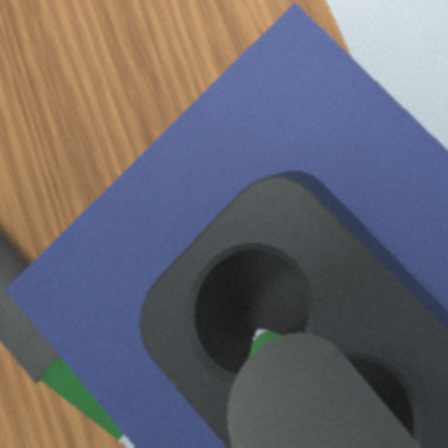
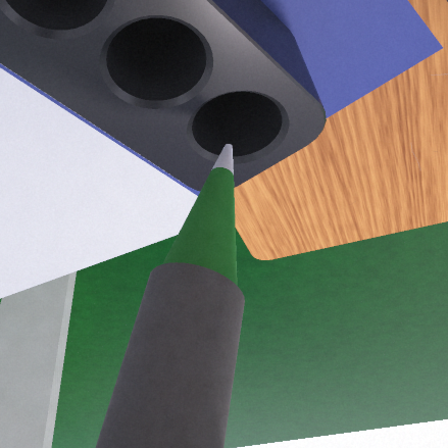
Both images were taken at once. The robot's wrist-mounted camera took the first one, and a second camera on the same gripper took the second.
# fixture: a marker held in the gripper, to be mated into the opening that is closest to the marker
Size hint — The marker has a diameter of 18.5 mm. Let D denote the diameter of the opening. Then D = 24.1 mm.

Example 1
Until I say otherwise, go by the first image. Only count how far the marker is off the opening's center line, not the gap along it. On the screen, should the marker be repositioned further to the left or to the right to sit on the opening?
It should be repositioned further to the left.
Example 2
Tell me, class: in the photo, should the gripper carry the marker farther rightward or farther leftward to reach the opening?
It should carry it farther leftward.
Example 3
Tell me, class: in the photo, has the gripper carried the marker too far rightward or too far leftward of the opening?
It has carried it too far rightward.
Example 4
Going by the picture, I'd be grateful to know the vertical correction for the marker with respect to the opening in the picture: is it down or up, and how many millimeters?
Up, 2.1 mm
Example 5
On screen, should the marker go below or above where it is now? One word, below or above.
above
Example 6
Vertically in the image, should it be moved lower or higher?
Higher
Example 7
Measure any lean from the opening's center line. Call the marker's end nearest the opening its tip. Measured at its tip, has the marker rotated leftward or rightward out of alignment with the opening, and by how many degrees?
Leftward, 16°
